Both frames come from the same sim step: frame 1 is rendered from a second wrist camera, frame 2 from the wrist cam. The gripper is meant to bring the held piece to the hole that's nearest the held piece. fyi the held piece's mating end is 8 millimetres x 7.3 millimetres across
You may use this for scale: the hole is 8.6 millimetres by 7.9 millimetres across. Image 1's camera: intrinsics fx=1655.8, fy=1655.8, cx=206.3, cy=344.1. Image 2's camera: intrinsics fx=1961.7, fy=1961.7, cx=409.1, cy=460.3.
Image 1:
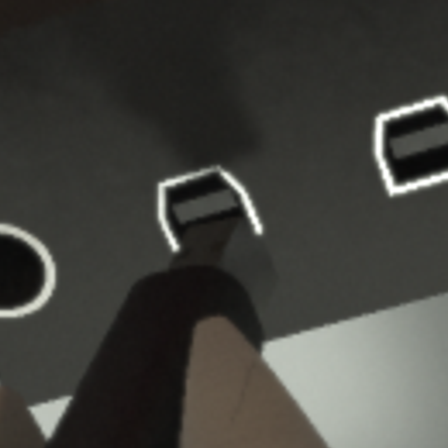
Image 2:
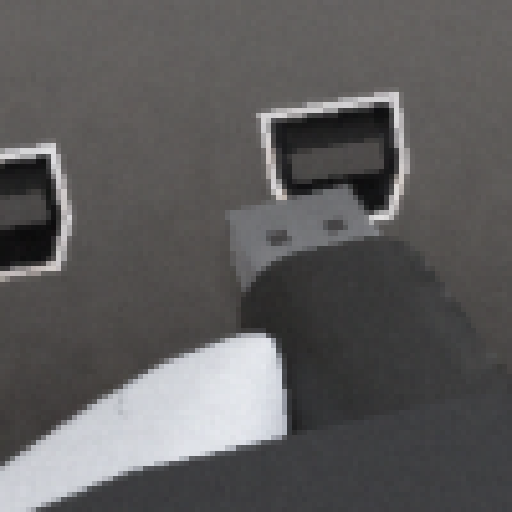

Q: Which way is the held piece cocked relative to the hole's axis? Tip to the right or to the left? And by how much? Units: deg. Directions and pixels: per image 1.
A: 11° right
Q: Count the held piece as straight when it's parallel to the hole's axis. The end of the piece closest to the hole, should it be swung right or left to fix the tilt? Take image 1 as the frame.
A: It should be swung left.
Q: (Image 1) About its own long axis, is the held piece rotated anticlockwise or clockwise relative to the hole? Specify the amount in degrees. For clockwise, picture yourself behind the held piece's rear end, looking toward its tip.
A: 0°
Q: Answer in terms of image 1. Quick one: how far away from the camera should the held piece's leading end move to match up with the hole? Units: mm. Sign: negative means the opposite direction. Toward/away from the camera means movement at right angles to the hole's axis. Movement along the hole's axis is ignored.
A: 2.9
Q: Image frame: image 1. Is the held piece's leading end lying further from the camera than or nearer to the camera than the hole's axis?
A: nearer
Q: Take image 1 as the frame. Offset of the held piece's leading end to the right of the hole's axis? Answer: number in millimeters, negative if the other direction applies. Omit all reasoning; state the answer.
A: 2.9
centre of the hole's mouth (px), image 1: (204,210)
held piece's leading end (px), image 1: (228,252)
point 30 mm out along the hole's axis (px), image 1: (180,386)
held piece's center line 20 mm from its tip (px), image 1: (173,368)
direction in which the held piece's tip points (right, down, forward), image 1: [0.25, -0.55, 0.80]
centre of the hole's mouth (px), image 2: (337,164)
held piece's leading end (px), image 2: (293,249)
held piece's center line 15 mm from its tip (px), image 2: (352,351)
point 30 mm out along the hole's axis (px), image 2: (377,328)
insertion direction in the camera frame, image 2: [-0.11, -0.44, 0.89]
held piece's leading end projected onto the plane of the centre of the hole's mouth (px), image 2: (284,190)
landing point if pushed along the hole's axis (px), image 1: (235,189)
